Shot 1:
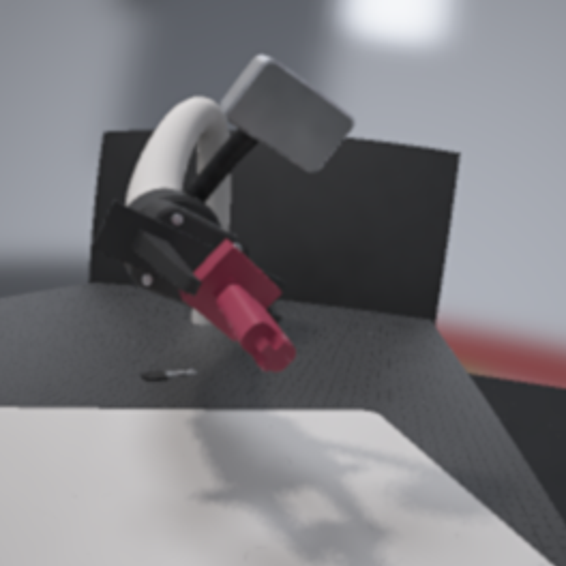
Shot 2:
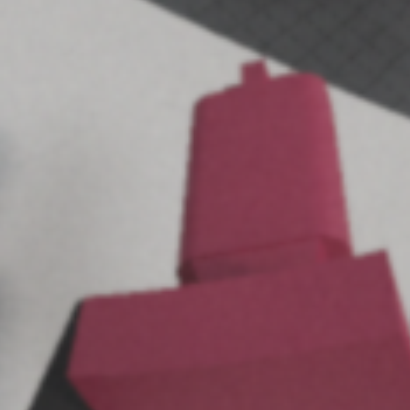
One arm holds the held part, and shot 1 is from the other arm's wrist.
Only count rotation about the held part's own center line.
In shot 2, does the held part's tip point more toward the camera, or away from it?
away

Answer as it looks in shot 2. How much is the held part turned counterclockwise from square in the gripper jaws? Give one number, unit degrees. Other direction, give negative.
15.7

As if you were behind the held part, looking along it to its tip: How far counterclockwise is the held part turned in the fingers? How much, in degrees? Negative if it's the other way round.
15.7
